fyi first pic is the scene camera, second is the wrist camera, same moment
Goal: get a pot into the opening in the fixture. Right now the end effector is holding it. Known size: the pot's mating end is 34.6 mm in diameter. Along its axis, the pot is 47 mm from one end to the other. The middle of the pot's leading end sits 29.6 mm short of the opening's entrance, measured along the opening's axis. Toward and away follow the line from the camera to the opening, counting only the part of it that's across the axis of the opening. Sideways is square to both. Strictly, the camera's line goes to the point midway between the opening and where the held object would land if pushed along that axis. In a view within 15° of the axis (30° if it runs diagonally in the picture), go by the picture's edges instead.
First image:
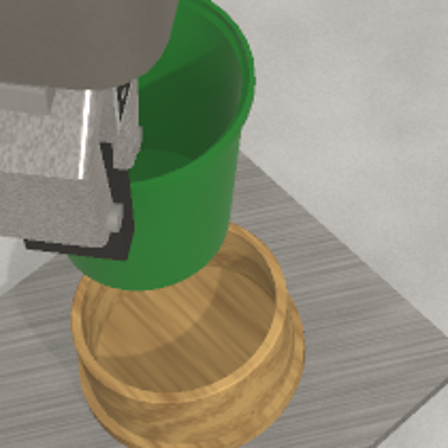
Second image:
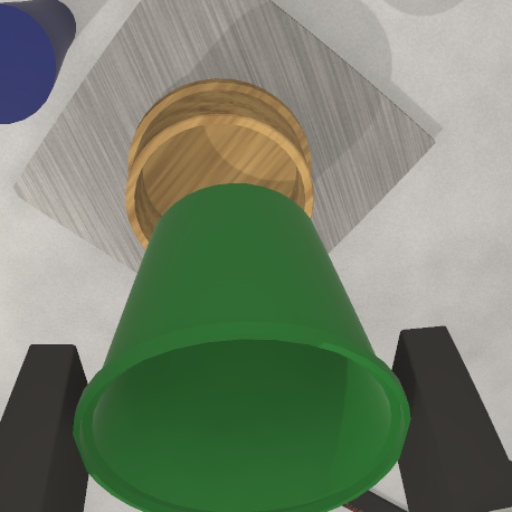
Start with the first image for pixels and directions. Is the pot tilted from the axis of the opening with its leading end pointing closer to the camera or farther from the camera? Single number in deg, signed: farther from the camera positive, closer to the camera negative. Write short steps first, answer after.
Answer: If it were straight, the pot would be seen about 35° from end-on
It's seen about 33° from end-on
Its tail end leans 35 - 33 = 2° closer to the camera, so its leading end points farther from the camera
Answer: 2

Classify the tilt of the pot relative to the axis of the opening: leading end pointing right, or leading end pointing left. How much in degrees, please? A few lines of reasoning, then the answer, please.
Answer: Leading end at [144, 217]
10 mm back along its center line: [140, 190]
If it were straight, that would be at [136, 190]
The difference has a component of 3.3 px right
At about 5.12 px/mm, that's 3.3 / 5.12 = 0.6 mm
Its tail end leans asin(0.6 / 10) = 3° that way, so its leading end points left
Answer: Left, 3 degrees

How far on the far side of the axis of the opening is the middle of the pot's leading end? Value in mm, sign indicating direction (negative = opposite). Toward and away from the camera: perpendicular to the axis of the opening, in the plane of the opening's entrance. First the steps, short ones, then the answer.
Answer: The first image: leading end at [144, 217], opening at [179, 304]
The second image: leading end at [234, 257], opening at [219, 204]
Let g be the gap along the axis, d the offset away from the first image's camera, and s the offset to the right in the first image
s ≈ -1.7 mm
In the first image it looks 19.0 mm out along the axis: 0.53 g + 0.85 d = 19.0
In the second image it looks 10.7 mm out along the axis: 0.46 g - 0.4 d + 0.79 s = 10.7
Solving: g = 29.6 mm, d = 3.9 mm
Answer: 3.9
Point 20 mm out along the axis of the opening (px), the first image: [164, 255]
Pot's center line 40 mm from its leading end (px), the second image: [241, 416]
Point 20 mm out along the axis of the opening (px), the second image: [220, 247]
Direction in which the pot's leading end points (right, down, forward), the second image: [0.00, -0.52, 0.85]
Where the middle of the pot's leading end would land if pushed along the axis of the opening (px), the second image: [231, 192]
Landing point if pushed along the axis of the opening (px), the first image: [166, 291]
